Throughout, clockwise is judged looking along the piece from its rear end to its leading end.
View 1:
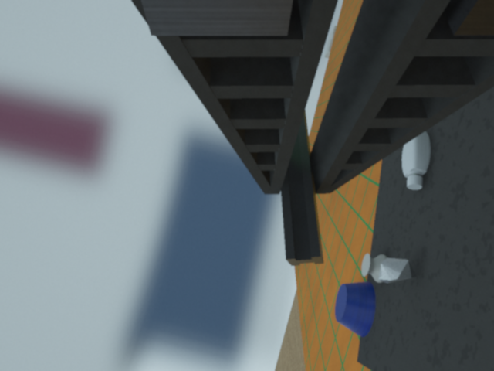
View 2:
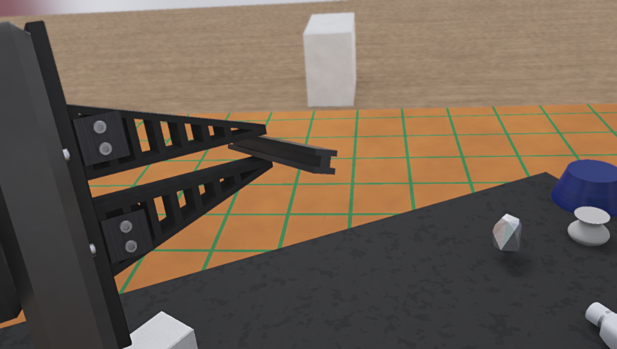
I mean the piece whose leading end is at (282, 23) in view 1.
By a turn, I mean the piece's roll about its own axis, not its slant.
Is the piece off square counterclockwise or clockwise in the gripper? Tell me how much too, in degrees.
counterclockwise, 18°
